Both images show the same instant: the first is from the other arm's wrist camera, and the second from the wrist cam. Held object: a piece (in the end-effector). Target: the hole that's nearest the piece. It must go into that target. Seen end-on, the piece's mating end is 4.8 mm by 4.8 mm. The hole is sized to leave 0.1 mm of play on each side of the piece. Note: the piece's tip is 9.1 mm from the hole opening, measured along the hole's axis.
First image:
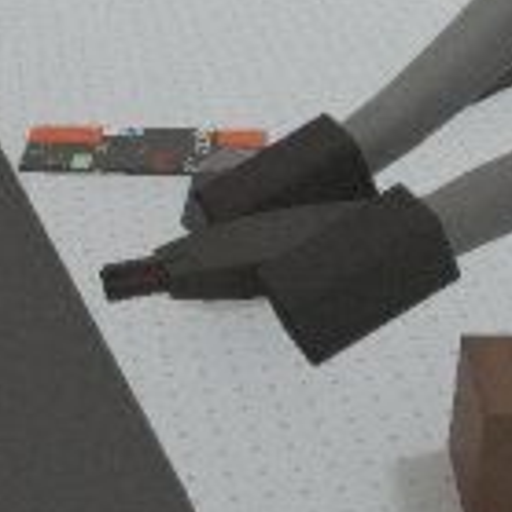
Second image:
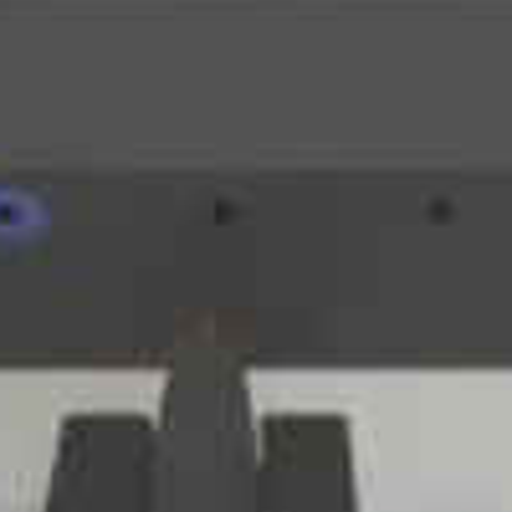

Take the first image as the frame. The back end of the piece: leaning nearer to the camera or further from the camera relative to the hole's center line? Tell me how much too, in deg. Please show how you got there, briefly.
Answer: Tip at [105, 284]
20 mm back along its center line: [253, 257]
If it were straight, that would be at [253, 257]
The difference has a component of 0.0 px further from the camera
At about 2.55 px/mm, that's 0.0 / 2.55 = 0.0 mm
Its back end leans asin(0.0 / 20) = 0° that way
So: 0 degrees
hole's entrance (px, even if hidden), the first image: [28, 253]
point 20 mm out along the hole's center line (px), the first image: [182, 226]
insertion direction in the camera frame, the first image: [-0.94, 0.17, -0.29]
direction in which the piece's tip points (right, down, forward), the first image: [-0.94, 0.17, -0.29]
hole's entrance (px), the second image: [223, 214]
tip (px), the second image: [209, 299]
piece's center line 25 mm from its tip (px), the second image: [204, 481]
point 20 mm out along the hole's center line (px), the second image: [221, 351]
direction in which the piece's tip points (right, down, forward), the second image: [0.00, -0.83, 0.55]
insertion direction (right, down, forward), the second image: [0.00, -0.83, 0.55]
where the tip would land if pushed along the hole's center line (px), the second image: [210, 239]
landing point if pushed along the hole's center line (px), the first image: [34, 296]
